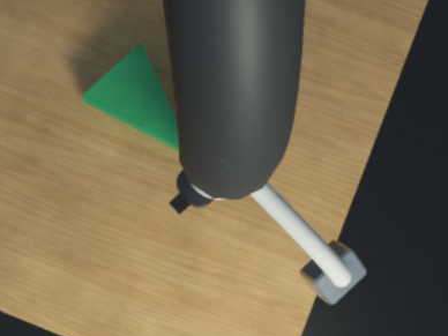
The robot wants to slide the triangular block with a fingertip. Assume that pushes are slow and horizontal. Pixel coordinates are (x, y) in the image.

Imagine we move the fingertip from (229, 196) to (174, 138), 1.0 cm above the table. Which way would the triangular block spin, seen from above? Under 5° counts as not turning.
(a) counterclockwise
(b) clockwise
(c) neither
c
